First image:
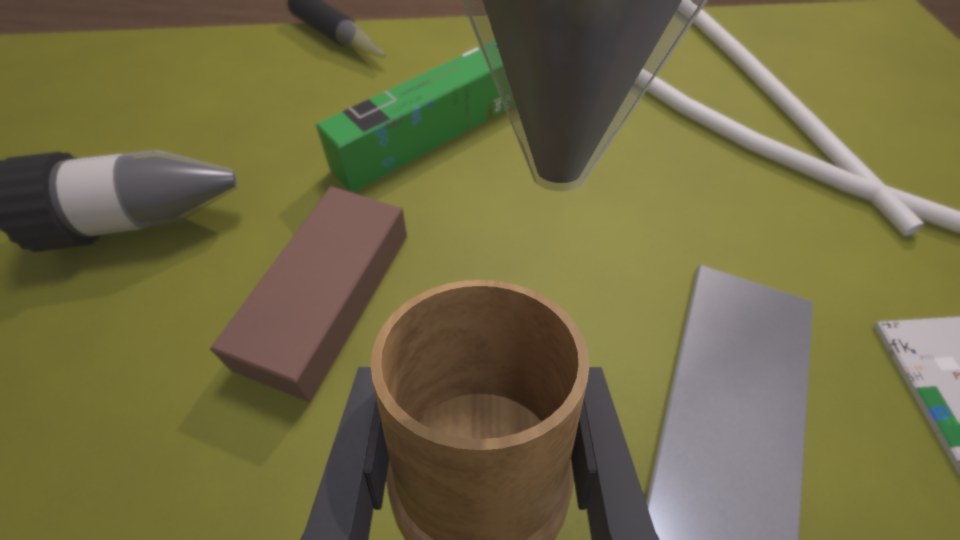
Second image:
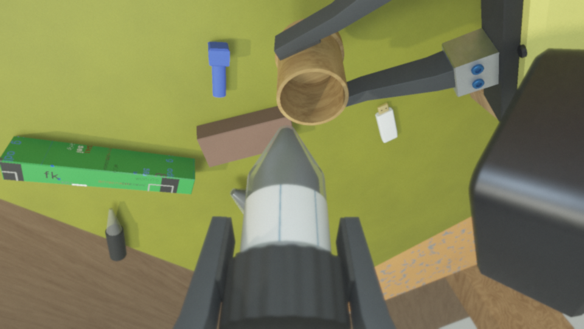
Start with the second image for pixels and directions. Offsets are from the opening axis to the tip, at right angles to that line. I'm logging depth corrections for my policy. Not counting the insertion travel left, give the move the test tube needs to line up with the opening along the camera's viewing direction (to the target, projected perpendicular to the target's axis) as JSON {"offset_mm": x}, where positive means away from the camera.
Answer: {"offset_mm": 6}

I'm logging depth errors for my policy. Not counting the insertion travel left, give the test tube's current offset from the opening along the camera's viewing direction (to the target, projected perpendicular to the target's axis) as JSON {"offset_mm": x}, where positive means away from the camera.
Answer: {"offset_mm": -6}

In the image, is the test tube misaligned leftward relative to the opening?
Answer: Yes

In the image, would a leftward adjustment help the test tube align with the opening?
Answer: No

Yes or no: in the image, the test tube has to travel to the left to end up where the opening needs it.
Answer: No
